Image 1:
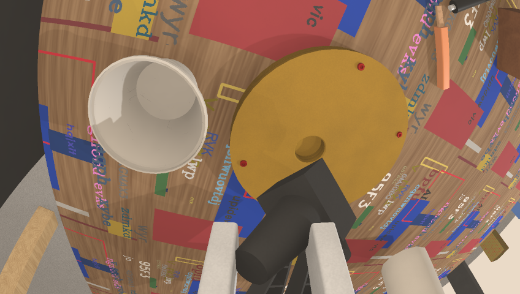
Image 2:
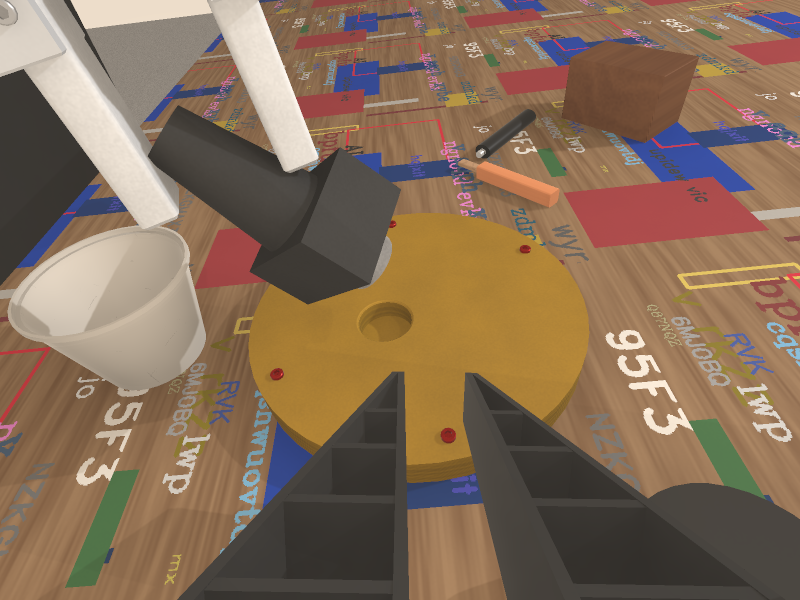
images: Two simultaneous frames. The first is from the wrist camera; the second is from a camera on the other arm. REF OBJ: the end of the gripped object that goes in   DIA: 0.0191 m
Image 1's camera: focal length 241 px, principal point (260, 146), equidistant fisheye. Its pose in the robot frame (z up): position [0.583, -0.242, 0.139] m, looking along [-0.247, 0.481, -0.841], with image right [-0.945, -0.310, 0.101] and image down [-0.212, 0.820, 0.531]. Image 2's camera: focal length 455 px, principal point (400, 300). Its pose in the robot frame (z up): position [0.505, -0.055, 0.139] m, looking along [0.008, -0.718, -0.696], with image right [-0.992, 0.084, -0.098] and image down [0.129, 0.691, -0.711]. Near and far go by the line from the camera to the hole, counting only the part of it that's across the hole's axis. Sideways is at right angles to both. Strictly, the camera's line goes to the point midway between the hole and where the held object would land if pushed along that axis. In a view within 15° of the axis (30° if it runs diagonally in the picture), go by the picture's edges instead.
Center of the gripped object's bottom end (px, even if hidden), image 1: (321, 193)
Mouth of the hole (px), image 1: (310, 150)
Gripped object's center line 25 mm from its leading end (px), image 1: (302, 214)
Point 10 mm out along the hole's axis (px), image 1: (314, 159)
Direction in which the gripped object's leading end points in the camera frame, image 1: [0.56, -0.24, 0.79]
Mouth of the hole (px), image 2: (384, 319)
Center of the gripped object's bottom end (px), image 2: (373, 263)
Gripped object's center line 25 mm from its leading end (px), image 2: (307, 222)
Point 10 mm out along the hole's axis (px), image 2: (381, 301)
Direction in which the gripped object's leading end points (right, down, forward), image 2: [0.74, 0.44, 0.50]
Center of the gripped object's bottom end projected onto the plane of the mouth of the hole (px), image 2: (386, 333)
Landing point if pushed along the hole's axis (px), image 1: (306, 158)
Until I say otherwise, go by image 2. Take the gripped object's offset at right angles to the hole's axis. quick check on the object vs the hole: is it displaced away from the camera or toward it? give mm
toward the camera, 7 mm
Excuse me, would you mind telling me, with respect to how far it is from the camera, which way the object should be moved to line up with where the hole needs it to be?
Farther from the camera
